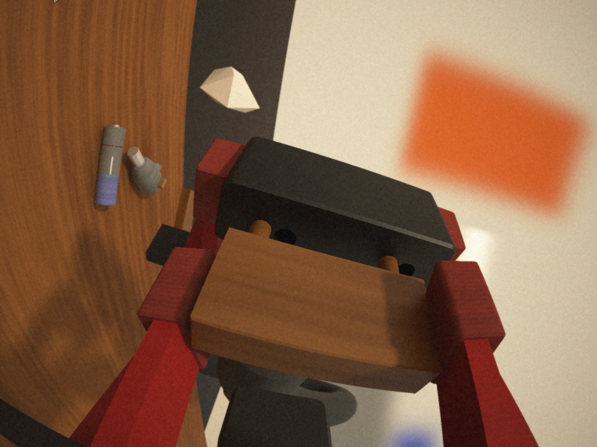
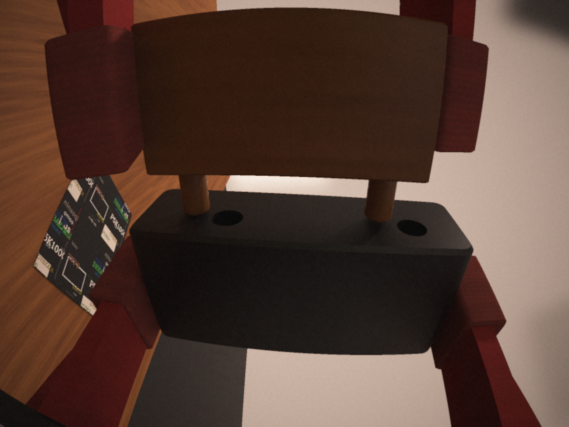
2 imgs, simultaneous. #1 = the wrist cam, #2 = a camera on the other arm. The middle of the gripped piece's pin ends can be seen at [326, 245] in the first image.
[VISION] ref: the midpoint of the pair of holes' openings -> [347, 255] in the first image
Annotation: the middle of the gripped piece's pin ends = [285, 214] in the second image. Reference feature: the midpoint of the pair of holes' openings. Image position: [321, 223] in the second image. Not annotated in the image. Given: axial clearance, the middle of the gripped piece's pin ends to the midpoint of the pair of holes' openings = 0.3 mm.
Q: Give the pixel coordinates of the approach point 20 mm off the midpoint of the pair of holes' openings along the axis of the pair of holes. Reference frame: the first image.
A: [348, 316]

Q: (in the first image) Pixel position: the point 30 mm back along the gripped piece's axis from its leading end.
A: [319, 346]

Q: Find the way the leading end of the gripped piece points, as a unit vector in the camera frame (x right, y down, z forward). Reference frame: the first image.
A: [0.11, -0.58, 0.81]

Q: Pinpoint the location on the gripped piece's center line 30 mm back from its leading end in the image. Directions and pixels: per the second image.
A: [286, 40]

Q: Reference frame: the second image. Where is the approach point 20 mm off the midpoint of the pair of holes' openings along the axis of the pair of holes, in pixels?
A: [328, 108]

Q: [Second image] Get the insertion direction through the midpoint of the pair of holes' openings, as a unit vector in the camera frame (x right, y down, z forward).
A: [-0.01, 0.88, 0.48]

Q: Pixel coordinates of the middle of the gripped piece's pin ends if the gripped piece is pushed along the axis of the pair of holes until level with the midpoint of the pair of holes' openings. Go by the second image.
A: [285, 215]

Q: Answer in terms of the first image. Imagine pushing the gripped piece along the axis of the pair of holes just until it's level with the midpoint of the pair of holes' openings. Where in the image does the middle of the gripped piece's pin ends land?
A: [326, 244]

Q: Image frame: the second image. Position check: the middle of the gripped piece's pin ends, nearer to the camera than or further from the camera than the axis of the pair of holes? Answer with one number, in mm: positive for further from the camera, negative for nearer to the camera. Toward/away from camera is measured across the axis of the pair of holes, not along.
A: 1.9

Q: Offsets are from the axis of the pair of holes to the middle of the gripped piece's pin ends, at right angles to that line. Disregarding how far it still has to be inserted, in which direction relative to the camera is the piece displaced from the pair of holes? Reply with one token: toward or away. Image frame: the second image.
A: away

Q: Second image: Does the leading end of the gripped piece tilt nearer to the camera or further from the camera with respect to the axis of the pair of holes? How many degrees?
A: 0 degrees

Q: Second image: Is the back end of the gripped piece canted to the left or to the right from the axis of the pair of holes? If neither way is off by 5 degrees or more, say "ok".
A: ok

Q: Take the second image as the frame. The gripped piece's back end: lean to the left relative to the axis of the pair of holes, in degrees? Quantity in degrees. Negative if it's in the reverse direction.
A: 1

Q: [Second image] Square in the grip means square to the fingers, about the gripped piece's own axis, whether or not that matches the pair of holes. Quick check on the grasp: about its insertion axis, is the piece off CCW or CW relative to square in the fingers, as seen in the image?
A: CW

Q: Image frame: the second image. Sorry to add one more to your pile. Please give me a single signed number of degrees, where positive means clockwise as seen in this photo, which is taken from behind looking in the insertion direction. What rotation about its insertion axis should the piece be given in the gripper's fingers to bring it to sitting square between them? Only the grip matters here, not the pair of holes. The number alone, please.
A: -16

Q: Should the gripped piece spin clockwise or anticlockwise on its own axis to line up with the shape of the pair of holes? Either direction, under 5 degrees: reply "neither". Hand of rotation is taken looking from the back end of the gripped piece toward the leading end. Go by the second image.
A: neither
